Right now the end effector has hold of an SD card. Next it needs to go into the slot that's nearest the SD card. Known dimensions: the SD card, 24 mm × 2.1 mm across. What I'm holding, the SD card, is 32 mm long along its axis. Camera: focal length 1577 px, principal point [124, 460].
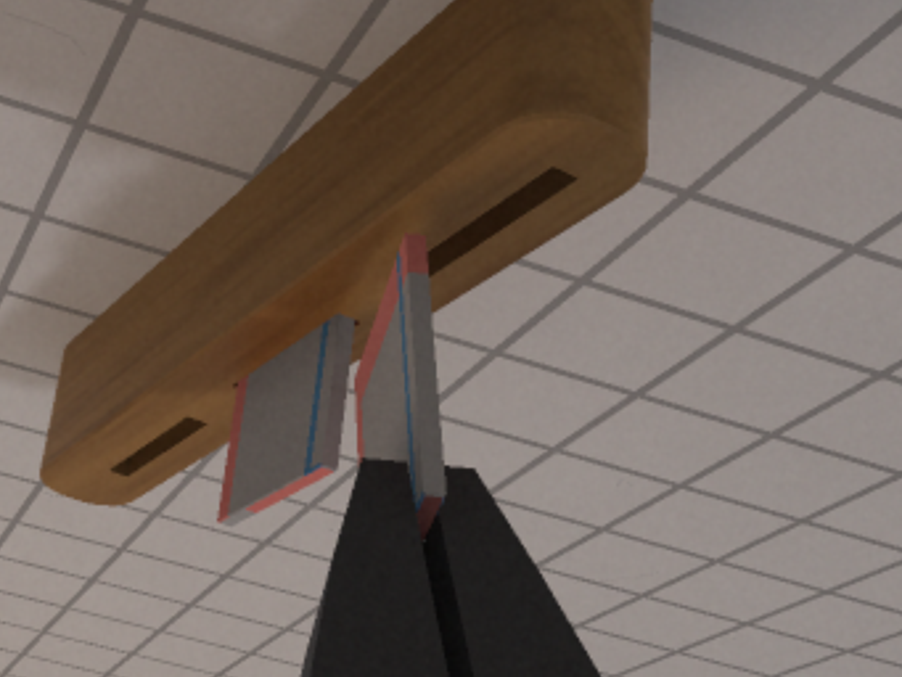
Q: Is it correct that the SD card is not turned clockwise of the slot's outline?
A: Yes

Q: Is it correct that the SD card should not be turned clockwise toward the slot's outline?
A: No

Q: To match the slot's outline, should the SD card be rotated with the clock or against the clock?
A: with

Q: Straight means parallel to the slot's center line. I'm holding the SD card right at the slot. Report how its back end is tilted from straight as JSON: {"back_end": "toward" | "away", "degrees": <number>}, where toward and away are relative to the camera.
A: {"back_end": "toward", "degrees": 10}

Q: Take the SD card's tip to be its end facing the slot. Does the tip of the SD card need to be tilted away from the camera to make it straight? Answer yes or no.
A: no

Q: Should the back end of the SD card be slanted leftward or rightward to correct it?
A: It should be slanted leftward.

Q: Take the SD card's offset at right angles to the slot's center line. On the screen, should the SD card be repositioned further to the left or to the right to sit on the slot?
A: It should be repositioned further to the right.

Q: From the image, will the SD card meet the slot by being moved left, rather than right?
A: No

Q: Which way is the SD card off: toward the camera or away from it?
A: Away from the camera, 8.4 mm.

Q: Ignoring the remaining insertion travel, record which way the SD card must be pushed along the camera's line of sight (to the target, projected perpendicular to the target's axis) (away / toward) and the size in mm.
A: Toward, 8.4 mm

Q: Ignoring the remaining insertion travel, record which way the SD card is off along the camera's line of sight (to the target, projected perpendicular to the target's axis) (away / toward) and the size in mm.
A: Away, 8.4 mm
